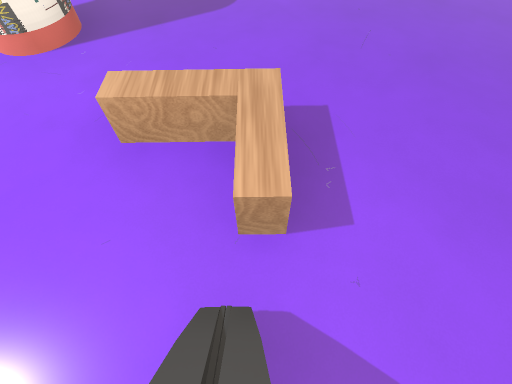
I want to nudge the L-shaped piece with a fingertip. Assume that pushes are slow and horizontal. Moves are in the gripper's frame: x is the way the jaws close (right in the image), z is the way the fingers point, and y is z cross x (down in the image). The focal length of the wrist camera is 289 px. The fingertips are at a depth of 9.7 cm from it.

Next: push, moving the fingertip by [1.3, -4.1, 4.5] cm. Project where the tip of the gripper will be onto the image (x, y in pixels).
[260, 170]

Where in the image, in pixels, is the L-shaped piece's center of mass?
[219, 127]

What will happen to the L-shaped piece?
It slides, and turns counterclockwise by about 15° (seen from above).

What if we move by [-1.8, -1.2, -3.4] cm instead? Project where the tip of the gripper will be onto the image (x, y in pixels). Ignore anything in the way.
[123, 368]

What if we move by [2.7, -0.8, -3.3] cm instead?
[332, 377]

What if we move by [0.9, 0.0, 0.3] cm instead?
[253, 308]

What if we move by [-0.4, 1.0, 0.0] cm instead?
[216, 339]

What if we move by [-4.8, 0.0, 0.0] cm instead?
[84, 315]

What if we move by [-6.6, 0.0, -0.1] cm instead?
[26, 319]
